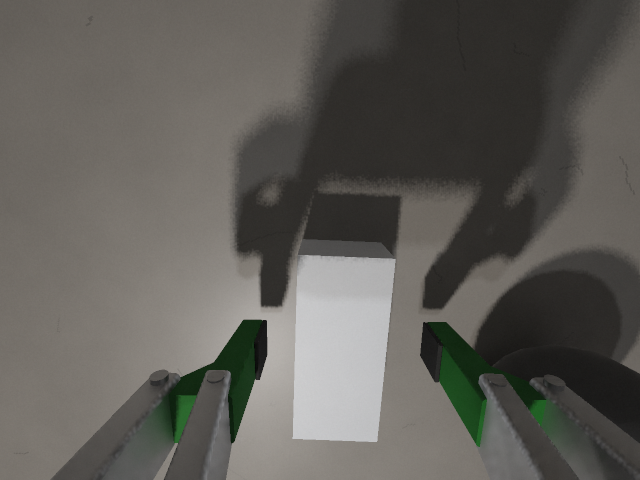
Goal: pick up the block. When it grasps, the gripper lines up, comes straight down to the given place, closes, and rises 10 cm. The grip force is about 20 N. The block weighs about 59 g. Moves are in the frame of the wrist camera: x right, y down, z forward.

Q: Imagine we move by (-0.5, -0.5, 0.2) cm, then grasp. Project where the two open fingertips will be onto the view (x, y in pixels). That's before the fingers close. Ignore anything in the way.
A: (256, 323) and (408, 325)

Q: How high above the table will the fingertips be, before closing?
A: 1.5 cm

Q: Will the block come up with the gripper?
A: Yes.

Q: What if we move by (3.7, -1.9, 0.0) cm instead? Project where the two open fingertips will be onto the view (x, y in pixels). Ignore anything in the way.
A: (359, 287) and (513, 289)
